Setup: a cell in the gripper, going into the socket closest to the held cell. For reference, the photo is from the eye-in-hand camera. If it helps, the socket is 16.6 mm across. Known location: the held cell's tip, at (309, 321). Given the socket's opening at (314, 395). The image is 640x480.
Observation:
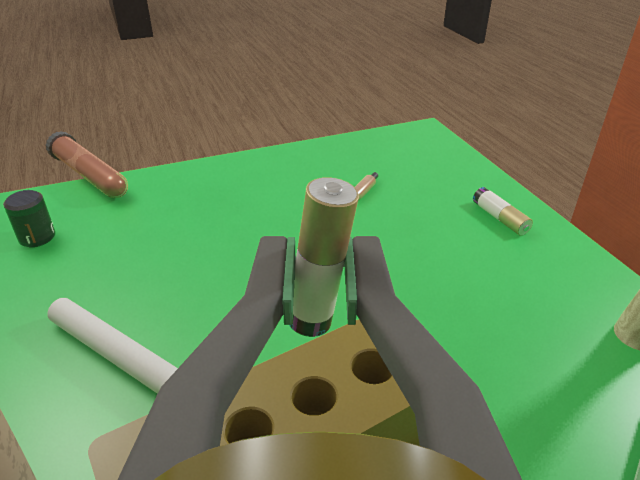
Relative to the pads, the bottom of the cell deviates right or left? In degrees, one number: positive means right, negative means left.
-8
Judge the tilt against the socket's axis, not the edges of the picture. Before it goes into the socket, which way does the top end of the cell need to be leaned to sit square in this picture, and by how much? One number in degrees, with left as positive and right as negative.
8°
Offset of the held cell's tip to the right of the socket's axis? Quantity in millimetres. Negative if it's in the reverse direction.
-1
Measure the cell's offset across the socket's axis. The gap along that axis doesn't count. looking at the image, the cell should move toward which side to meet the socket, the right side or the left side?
the right side
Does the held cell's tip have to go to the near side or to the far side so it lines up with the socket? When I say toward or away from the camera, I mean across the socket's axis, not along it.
far side
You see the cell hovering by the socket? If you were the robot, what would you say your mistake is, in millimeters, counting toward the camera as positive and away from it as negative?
+2 mm
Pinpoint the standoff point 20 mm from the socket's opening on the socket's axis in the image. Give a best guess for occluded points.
(313, 359)
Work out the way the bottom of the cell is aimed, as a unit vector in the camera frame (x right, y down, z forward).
[-0.14, 0.78, 0.60]
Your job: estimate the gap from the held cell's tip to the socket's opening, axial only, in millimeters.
41
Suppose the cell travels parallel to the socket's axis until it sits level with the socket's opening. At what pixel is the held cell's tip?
(310, 399)
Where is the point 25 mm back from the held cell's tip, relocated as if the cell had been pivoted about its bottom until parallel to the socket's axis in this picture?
(308, 260)
